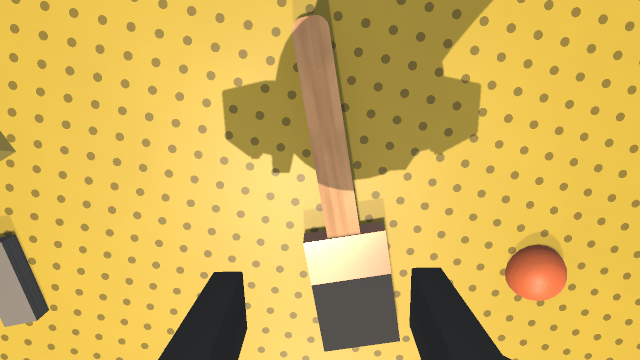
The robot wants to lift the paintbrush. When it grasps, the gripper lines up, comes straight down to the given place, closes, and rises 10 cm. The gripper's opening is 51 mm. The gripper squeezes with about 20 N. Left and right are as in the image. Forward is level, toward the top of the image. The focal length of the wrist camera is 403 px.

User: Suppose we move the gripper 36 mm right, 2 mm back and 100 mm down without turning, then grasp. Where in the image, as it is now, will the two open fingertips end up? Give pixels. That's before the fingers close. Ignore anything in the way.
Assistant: (344, 203) and (438, 201)

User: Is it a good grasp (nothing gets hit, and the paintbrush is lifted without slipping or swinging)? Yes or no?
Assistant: No
